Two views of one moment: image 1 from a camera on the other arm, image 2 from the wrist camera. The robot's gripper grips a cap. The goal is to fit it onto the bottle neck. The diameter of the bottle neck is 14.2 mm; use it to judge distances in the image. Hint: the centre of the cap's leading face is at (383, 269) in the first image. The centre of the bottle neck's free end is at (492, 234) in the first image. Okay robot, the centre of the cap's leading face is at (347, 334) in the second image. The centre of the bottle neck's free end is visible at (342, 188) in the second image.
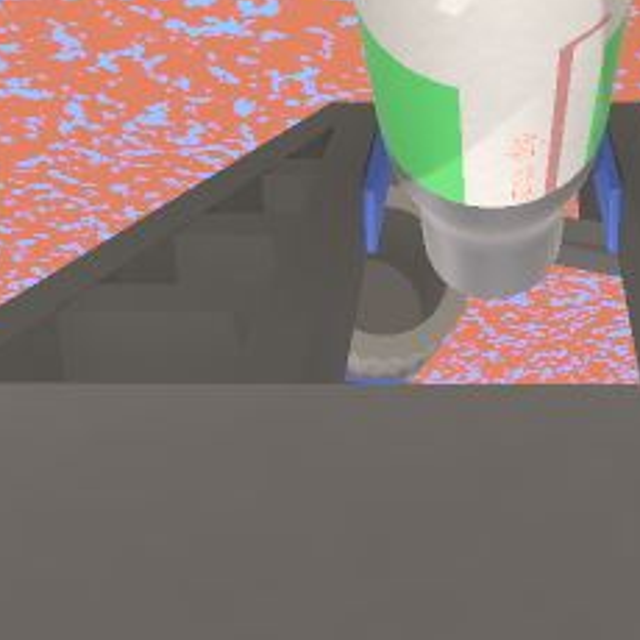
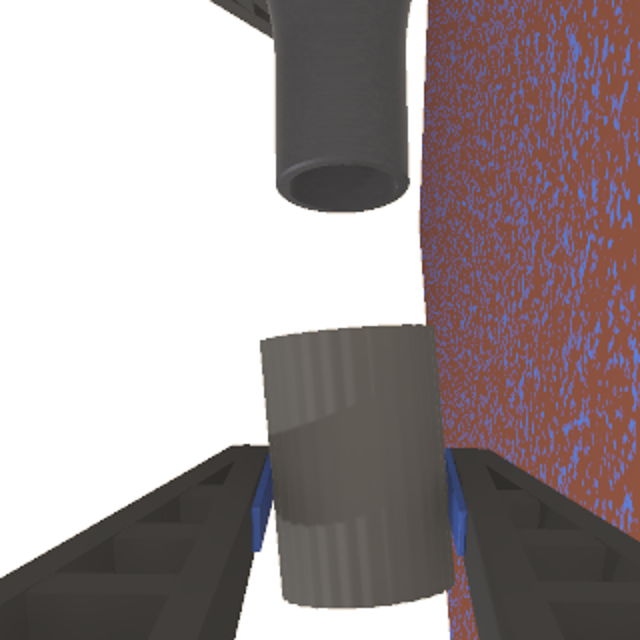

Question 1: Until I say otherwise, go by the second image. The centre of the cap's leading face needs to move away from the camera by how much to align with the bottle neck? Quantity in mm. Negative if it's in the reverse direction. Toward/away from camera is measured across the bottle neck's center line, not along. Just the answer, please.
-12

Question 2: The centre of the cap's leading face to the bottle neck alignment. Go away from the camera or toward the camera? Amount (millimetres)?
toward, 12 mm

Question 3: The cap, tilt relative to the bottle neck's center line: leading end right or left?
left

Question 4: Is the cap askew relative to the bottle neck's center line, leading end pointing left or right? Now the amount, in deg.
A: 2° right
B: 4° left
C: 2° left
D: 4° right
B

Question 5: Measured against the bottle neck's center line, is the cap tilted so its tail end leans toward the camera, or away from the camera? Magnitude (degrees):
away, 10°

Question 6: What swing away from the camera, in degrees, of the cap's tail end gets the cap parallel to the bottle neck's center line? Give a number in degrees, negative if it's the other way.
-10

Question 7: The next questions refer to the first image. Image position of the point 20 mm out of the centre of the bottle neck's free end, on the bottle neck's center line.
(492, 288)

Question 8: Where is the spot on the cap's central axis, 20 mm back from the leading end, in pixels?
(369, 305)

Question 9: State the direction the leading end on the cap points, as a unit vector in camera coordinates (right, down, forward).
[0.18, -0.34, -0.92]

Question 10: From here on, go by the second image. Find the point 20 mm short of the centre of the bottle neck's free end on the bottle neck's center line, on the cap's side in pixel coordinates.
(345, 373)

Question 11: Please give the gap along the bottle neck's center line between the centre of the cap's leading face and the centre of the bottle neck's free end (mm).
13 mm

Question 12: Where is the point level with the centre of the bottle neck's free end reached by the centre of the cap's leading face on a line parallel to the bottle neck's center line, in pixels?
(345, 230)

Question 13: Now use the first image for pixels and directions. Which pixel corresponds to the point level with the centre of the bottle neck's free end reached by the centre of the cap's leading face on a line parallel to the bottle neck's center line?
(374, 233)
